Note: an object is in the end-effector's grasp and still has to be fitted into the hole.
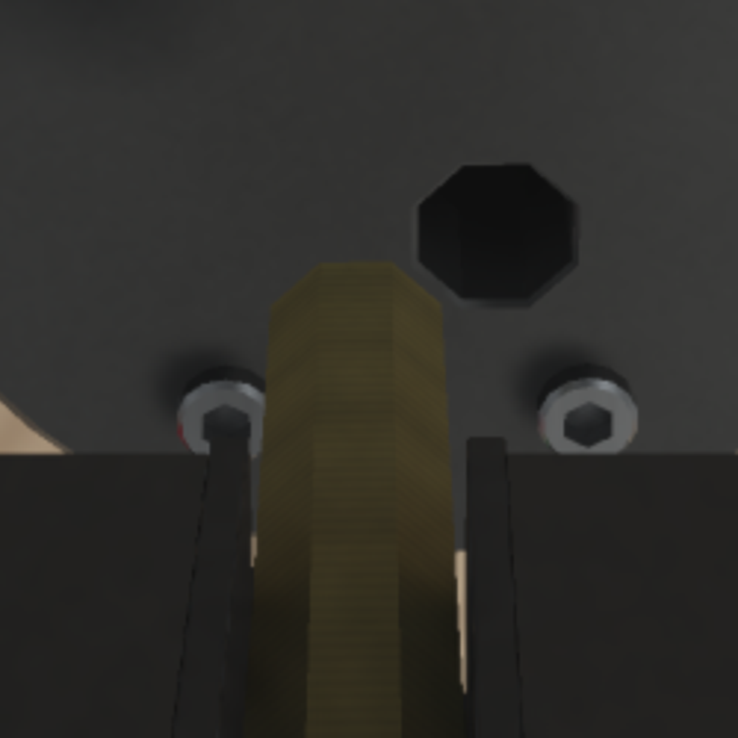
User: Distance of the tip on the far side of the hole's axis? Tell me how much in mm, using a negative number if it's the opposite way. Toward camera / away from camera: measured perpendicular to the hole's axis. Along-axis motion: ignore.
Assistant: -3
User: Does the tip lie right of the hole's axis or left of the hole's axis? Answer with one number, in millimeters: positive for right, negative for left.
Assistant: -6
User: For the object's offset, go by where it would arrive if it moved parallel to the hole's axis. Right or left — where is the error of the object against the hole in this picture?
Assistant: Left
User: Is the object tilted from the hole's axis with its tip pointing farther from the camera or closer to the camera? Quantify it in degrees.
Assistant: closer, 1°
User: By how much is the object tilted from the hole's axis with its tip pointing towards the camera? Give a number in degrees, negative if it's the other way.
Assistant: 1
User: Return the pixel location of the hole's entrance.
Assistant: [495, 236]
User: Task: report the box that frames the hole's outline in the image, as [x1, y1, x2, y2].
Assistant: [417, 167, 574, 303]
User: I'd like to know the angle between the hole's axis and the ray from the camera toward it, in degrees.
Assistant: 32°
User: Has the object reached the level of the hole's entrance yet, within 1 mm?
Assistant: no
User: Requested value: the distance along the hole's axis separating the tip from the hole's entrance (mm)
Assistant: 12 mm
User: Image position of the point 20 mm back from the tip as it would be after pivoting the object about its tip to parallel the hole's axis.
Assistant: [347, 680]
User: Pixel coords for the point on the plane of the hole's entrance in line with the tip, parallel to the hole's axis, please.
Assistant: [360, 180]
